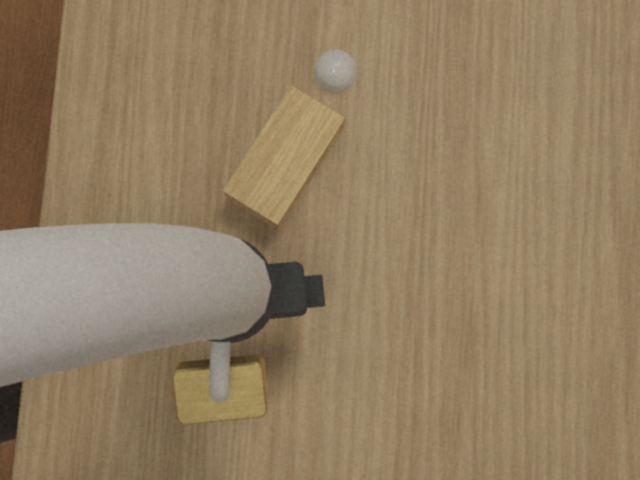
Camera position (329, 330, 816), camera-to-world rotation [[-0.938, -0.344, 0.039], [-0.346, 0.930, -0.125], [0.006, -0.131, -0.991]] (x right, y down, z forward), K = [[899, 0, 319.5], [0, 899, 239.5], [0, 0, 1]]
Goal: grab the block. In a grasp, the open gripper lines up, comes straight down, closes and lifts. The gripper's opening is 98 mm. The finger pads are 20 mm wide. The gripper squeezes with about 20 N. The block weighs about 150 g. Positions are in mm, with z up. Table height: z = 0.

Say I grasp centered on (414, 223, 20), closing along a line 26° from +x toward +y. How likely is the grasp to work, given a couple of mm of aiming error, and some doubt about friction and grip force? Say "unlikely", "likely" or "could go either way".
unlikely
